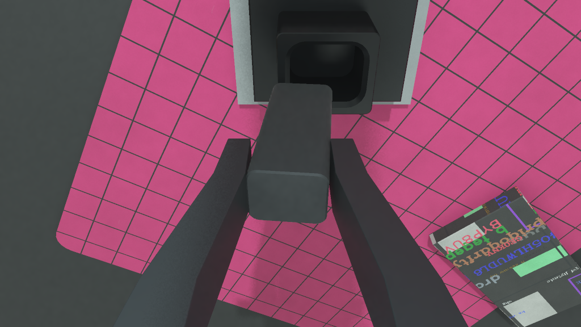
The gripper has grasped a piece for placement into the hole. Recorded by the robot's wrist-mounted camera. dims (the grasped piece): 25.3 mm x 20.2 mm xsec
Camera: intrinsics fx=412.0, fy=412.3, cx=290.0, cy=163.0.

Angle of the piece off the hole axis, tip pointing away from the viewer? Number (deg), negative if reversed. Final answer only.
0.9
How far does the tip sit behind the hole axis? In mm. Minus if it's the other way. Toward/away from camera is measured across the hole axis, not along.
10.6
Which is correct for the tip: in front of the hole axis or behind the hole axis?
Behind
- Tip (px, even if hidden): (302, 104)
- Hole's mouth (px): (326, 76)
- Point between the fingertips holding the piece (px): (290, 158)
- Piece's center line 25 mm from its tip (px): (297, 134)
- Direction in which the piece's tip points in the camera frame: [0.10, -0.57, 0.81]
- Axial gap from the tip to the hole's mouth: 2.7 mm
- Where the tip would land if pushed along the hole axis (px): (302, 101)
